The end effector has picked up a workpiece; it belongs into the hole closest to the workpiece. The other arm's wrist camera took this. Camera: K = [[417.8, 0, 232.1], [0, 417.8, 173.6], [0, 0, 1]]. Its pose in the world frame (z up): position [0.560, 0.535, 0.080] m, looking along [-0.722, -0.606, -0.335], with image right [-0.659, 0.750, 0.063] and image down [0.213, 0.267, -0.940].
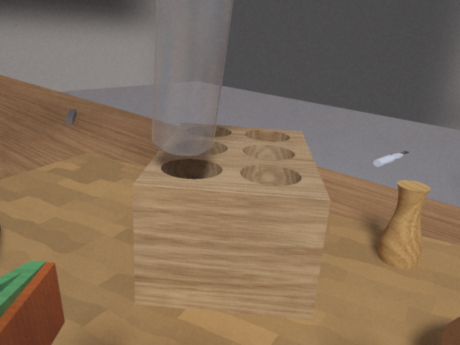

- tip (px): (183, 140)
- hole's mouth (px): (191, 168)
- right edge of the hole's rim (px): (222, 169)
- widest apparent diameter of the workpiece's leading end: 56 px
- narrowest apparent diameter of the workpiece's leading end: 30 px
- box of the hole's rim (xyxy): [161, 159, 222, 179]
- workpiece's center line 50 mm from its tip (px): (192, 32)
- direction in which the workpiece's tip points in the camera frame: [-0.14, 0.80, 0.59]
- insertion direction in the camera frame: [-0.06, 0.94, 0.34]
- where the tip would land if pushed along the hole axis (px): (182, 170)
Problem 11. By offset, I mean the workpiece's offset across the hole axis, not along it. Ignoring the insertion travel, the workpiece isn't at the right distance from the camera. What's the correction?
Move it farther from the camera.
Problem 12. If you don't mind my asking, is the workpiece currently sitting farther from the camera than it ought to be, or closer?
closer
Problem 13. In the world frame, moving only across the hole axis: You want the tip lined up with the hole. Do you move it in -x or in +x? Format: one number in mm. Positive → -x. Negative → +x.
5.6
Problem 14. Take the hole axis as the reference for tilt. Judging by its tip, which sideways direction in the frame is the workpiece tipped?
Left
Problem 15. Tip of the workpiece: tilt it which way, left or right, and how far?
3° to the right
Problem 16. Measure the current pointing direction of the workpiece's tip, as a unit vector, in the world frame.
[-0.16, -0.25, -0.95]
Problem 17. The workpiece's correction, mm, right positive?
4.5 mm
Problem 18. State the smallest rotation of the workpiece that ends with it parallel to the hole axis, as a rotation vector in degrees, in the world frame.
[15, -9, 0]
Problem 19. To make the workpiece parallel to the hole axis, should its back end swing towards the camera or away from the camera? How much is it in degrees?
away, 17 degrees
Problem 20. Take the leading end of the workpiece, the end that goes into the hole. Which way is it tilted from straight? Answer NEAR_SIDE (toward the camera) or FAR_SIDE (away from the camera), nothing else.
FAR_SIDE
